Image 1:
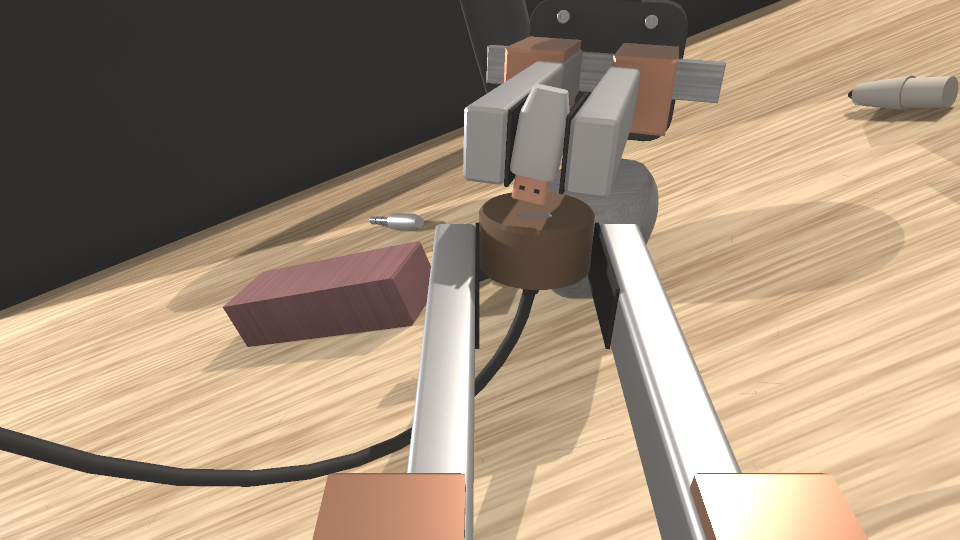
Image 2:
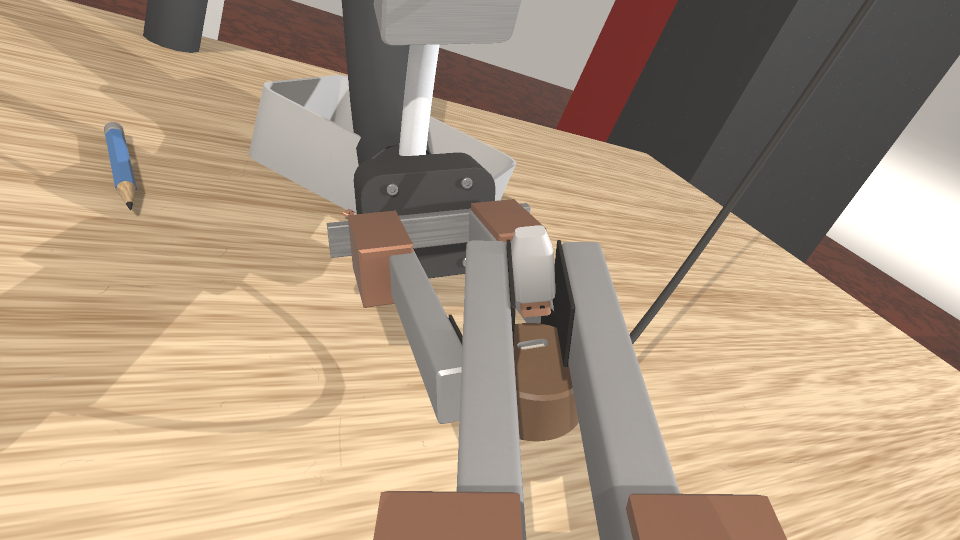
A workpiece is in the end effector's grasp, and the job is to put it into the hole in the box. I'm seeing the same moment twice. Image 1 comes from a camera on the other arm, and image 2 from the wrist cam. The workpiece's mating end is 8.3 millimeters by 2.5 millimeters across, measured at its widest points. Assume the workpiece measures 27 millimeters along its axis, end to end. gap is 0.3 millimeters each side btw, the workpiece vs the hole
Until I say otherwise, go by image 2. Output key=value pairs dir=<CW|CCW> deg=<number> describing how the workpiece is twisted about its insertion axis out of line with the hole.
dir=CW deg=16
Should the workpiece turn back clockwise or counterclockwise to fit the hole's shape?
counterclockwise
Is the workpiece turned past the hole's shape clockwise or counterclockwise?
clockwise
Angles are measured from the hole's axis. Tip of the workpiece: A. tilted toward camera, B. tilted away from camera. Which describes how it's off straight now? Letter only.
B
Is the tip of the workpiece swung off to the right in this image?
Yes.
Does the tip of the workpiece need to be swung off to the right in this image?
No.
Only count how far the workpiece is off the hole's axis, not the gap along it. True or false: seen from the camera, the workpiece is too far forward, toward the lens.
False
